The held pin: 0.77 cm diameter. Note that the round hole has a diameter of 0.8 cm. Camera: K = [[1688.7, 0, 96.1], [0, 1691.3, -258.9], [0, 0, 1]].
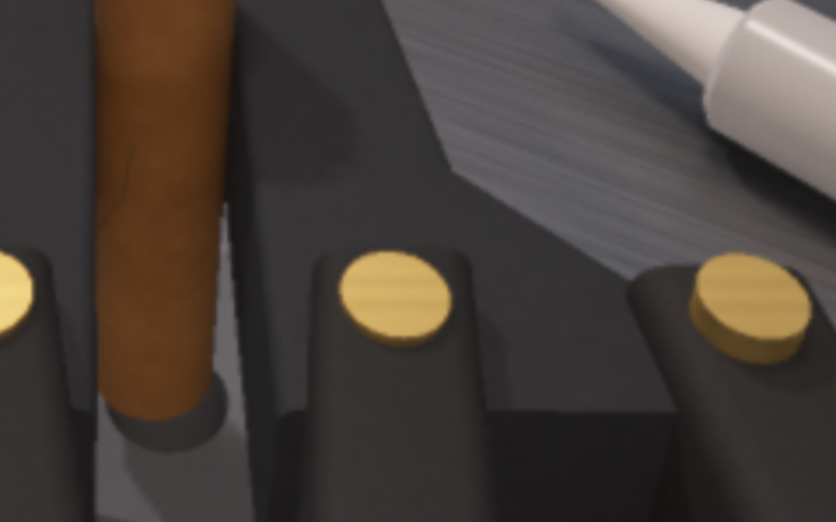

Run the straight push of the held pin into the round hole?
No. Shift the held pin 1 mm right and 1 mm to the far side. Then push it straight in.
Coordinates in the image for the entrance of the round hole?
(167, 399)
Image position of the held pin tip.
(151, 368)
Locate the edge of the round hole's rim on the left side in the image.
(105, 395)
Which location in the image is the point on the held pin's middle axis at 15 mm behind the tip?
(158, 194)
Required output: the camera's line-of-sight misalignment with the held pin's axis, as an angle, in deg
39°
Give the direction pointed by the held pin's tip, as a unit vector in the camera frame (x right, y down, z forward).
[-0.01, 0.86, 0.50]
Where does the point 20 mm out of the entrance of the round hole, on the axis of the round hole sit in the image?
(177, 170)
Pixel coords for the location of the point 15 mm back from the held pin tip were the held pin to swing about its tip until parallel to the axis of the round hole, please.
(158, 194)
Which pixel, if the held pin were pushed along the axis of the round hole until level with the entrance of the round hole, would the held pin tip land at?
(150, 407)
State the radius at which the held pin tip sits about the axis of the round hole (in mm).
1 mm
